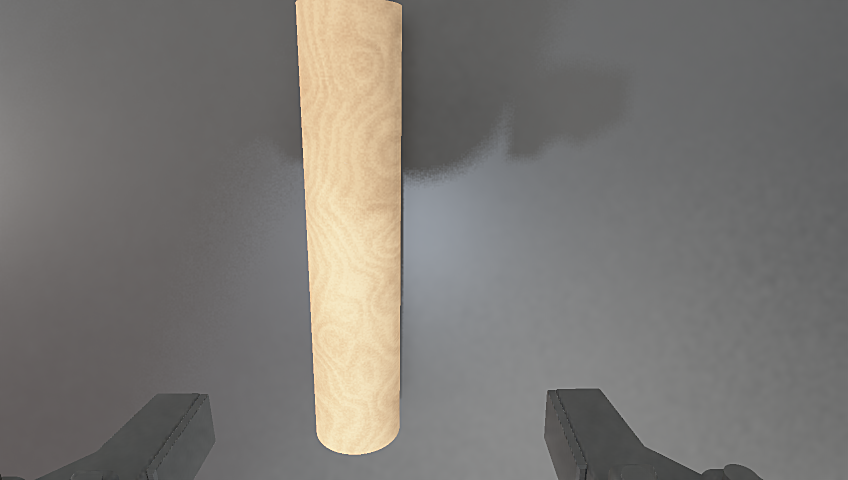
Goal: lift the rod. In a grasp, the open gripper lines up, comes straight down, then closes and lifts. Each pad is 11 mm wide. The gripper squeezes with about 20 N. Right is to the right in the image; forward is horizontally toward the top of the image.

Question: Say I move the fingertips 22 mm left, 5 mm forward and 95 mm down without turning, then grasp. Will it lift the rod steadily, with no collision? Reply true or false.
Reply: false

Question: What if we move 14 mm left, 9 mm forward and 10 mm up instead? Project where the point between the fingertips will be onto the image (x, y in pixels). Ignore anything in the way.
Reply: (293, 407)

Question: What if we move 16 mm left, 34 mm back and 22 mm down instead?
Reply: (327, 473)
